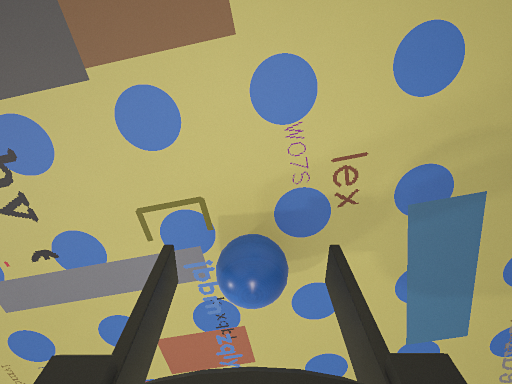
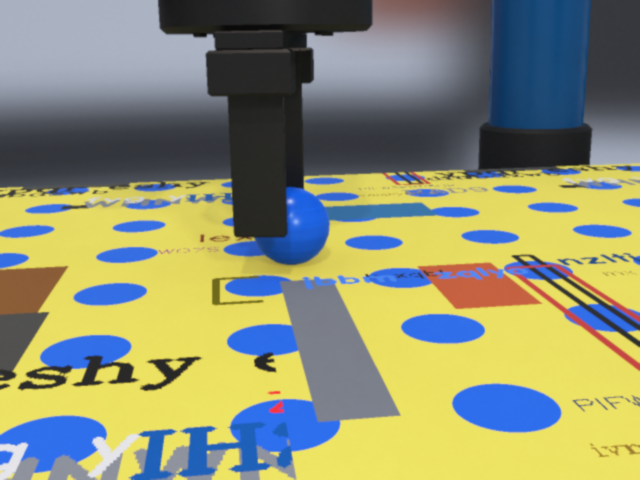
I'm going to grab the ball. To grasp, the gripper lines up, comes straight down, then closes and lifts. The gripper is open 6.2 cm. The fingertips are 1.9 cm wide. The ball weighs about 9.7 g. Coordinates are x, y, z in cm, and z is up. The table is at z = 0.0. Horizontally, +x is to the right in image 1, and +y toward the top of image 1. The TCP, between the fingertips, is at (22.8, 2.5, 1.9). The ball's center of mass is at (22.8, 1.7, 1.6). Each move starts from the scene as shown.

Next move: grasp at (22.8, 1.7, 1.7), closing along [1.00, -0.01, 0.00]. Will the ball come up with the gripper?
Yes

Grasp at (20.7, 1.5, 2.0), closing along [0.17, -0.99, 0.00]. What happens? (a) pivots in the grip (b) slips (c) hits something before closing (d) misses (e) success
b

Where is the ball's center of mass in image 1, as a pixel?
(252, 270)

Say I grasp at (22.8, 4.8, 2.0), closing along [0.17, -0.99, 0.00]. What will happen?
A finger hits the ball on the way in.

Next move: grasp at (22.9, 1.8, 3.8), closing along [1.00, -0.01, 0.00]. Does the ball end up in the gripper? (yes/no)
no

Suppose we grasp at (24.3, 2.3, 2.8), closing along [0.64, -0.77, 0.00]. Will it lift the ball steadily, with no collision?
No

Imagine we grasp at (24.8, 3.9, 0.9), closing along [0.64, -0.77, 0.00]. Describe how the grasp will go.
The fingers miss it, and close on air.

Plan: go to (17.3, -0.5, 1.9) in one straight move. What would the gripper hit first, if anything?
The ball
